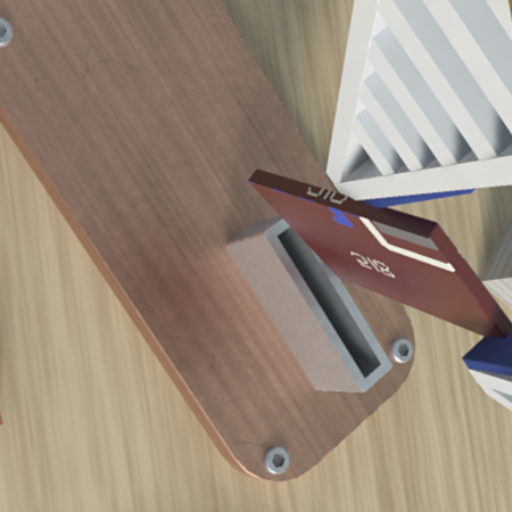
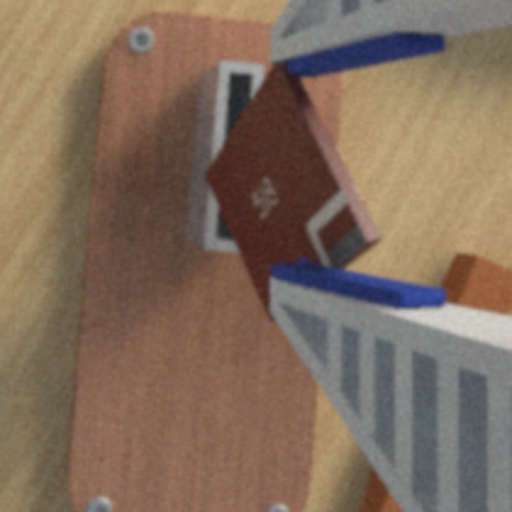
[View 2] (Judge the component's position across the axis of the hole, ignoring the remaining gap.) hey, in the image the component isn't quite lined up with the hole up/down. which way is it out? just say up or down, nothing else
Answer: down
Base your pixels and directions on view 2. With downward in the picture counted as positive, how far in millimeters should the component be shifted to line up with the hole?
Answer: -13.1 mm
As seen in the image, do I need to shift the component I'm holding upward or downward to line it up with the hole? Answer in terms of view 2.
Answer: upward
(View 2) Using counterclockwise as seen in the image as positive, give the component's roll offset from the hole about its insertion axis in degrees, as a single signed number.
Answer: 22.3
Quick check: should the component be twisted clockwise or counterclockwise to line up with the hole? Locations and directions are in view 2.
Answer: clockwise
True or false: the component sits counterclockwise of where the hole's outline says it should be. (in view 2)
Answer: True.
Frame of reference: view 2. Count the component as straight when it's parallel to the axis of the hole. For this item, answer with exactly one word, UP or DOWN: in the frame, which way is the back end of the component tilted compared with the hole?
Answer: UP
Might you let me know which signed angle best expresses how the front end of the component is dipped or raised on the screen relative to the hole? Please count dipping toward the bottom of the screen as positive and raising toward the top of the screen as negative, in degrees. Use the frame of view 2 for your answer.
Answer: +24.2°
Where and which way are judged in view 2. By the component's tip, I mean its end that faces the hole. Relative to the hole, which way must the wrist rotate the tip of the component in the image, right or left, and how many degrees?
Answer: Right, 3.4 degrees
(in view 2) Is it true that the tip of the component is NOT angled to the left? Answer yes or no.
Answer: no
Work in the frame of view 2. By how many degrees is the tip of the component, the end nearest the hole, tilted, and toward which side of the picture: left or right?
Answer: 3.4° to the left
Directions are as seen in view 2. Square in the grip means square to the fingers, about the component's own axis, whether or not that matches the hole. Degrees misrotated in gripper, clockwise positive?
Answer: -16.1°
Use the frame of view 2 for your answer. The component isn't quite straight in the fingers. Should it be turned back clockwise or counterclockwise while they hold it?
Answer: It should be turned back clockwise, 16.1 degrees.
